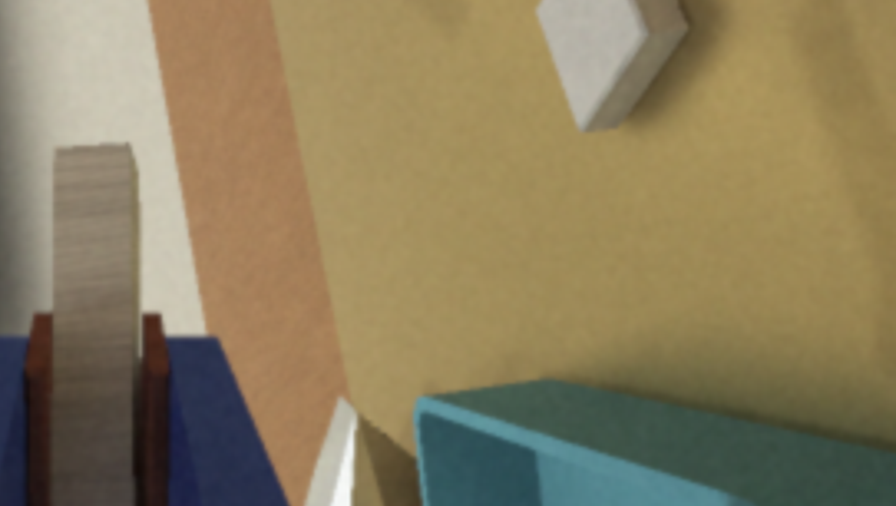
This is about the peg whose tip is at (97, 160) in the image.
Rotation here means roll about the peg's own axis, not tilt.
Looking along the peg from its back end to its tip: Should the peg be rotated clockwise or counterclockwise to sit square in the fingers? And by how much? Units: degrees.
clockwise, 8.5°
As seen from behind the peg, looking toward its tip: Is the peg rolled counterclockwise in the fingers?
yes
